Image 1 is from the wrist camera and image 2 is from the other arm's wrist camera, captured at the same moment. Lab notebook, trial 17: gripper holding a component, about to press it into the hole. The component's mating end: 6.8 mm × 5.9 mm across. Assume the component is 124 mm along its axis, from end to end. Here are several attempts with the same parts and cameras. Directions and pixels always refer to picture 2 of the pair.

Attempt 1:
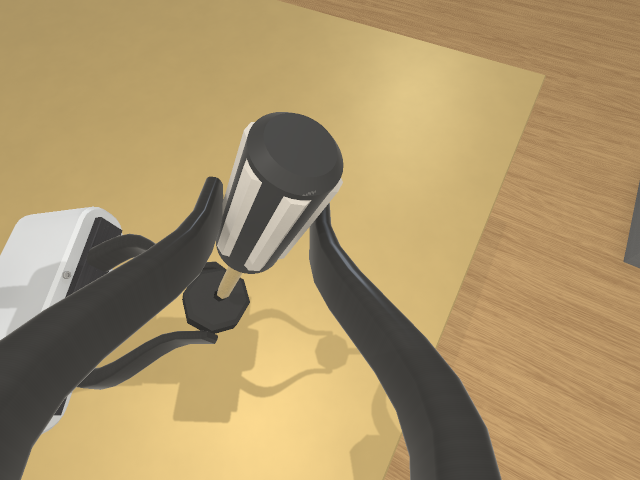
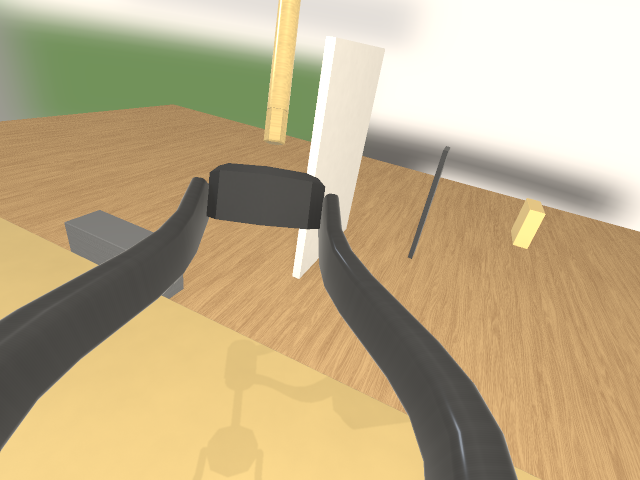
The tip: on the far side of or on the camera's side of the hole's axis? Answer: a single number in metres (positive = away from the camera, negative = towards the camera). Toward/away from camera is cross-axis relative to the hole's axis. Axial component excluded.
0.0006
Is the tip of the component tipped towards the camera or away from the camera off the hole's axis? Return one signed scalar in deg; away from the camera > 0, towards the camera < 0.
0
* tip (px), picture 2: (274, 143)

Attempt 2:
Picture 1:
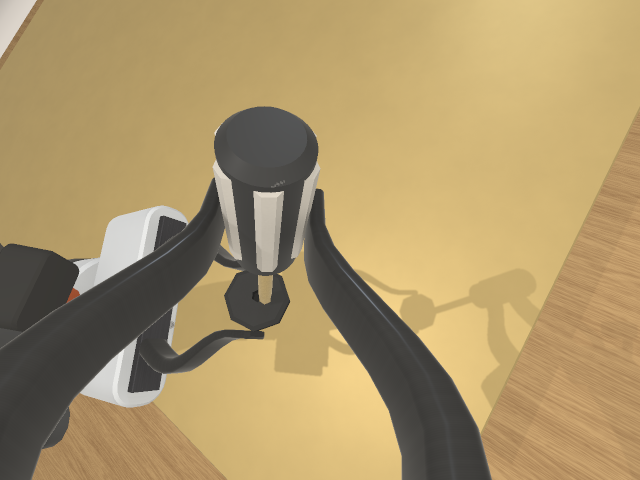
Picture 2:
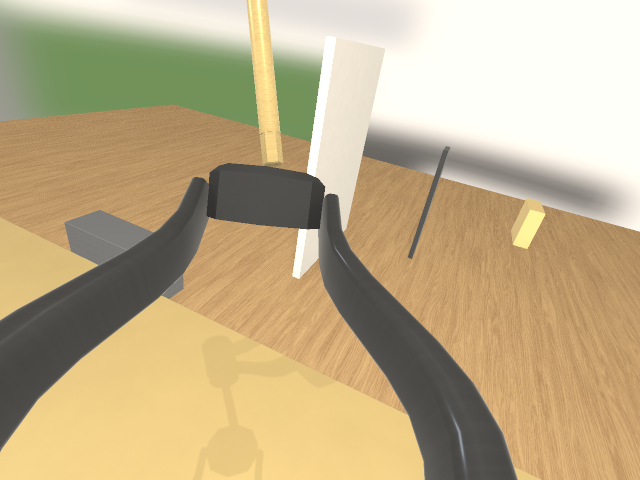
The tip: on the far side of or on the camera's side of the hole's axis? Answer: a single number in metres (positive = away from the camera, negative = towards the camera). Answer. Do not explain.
0.0043
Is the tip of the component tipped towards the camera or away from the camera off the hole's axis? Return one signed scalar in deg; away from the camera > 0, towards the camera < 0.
-5
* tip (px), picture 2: (273, 164)

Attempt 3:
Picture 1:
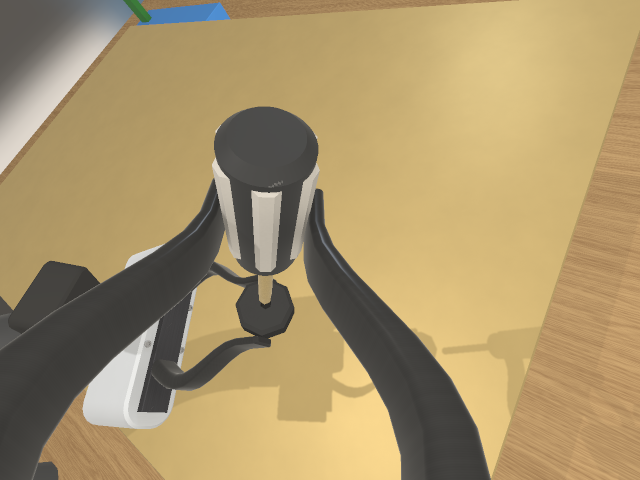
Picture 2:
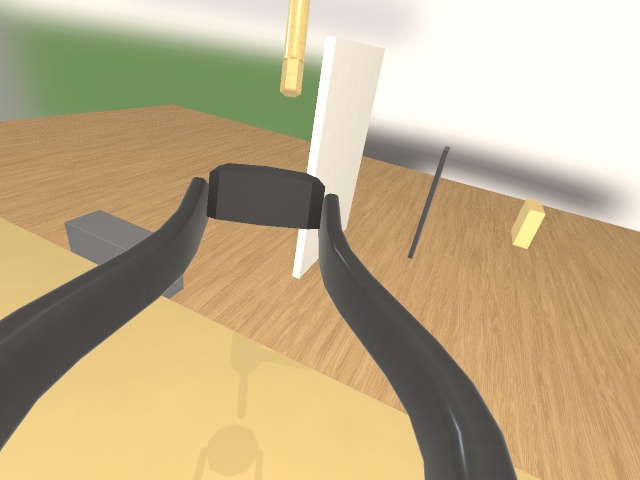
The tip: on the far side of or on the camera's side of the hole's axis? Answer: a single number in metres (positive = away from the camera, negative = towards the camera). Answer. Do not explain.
0.0024
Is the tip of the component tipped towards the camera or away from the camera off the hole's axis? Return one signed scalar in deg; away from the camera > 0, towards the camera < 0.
-6
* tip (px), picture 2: (290, 93)
